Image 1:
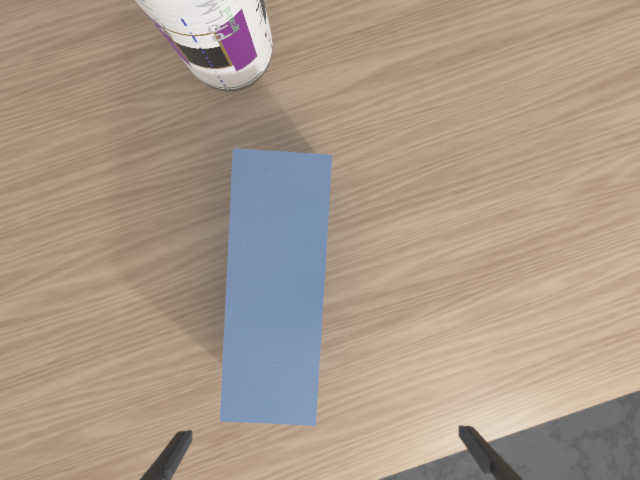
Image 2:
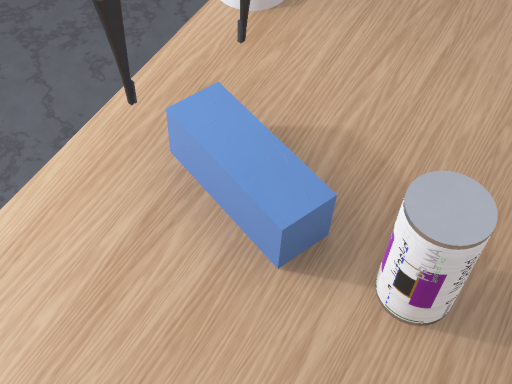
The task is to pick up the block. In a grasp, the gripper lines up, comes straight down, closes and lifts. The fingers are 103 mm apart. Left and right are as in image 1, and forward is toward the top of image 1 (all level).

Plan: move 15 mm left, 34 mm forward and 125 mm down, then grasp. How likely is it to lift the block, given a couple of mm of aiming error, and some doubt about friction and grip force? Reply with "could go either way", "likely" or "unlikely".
likely

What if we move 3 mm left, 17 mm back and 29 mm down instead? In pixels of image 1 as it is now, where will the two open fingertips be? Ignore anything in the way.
[207, 435] and [426, 431]

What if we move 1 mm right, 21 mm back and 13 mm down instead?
[206, 465] and [447, 460]
